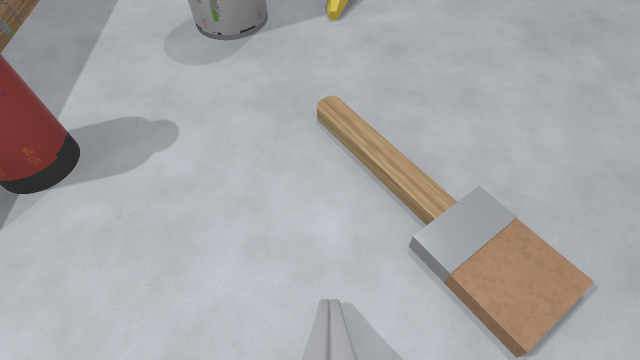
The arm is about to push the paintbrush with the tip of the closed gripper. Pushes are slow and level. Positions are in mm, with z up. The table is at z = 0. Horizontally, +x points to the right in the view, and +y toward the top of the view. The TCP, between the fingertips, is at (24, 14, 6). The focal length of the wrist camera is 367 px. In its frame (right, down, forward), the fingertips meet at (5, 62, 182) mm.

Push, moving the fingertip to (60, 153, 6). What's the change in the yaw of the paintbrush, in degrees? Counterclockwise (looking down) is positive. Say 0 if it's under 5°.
-19

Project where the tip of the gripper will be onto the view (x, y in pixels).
(378, 106)

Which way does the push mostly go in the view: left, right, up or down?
up
